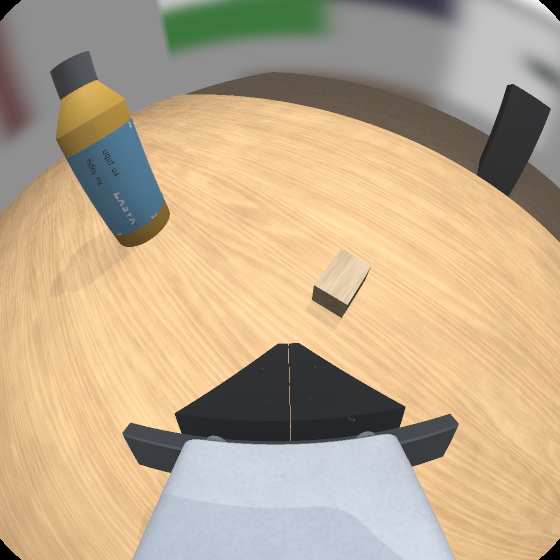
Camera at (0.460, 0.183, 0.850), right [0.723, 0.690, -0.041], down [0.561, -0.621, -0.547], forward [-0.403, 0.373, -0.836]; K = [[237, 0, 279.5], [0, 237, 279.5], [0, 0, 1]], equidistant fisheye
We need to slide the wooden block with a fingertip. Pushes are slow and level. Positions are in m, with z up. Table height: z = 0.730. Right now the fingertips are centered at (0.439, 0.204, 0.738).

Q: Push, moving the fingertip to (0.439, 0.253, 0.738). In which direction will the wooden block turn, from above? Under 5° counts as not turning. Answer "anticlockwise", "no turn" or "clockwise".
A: anticlockwise

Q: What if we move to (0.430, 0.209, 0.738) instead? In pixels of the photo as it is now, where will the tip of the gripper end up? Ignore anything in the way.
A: (283, 336)
